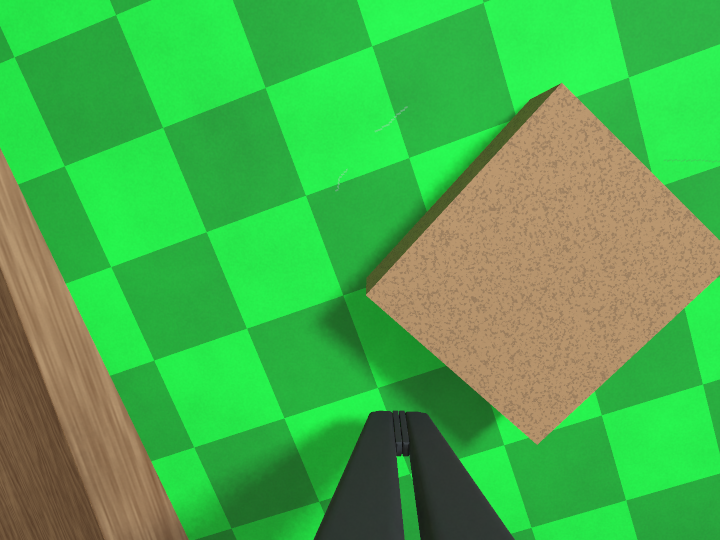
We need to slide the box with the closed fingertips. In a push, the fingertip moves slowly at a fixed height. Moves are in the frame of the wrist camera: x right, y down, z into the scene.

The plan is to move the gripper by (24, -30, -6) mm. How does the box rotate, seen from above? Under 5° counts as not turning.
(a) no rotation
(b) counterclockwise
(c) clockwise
a
